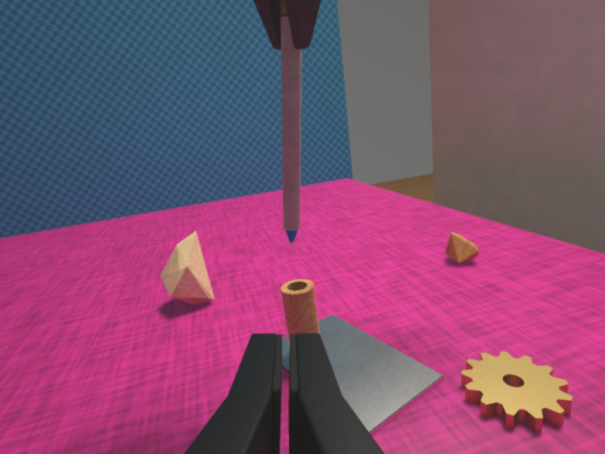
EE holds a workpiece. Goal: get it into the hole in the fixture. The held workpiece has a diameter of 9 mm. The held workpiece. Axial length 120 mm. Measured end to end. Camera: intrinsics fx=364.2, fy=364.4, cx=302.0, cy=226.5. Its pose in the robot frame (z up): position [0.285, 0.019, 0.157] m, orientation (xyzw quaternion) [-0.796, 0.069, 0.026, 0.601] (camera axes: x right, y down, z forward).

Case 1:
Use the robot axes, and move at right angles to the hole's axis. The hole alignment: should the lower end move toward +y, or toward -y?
+y

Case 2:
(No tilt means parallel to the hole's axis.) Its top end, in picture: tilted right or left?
right

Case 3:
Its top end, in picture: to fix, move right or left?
left

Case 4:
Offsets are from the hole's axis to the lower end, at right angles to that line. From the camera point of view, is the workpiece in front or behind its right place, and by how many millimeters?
In front, 4.2 mm

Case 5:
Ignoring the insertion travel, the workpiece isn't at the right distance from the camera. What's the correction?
Move it farther from the camera.

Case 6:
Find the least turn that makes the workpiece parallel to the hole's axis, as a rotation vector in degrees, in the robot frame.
[-9, -7, 0]

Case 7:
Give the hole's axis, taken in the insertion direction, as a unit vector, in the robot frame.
[0.00, 0.00, -1.00]

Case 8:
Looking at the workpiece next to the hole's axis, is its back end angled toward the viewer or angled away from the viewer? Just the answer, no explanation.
Toward

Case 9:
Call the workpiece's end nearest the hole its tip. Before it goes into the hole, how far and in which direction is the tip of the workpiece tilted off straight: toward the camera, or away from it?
8.9° away from the camera

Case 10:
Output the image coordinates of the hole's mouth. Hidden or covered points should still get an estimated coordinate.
(297, 286)

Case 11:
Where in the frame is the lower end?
(291, 245)

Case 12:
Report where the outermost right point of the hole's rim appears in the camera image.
(307, 284)

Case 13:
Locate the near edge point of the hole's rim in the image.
(297, 290)

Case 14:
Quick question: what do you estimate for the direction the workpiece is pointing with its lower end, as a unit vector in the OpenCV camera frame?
[-0.01, 0.91, 0.42]

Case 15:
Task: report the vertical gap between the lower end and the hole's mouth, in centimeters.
2.61

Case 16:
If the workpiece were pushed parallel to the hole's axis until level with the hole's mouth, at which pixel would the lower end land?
(297, 289)

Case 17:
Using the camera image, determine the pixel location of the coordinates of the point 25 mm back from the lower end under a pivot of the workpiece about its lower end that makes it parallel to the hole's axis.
(285, 201)
